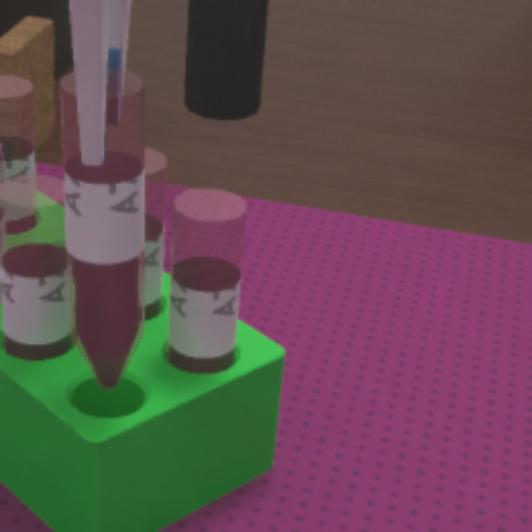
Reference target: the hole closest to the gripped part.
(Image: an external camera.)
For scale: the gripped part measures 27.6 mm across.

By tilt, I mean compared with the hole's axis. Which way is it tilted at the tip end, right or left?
right
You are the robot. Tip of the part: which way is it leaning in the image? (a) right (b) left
a
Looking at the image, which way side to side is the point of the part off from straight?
Right
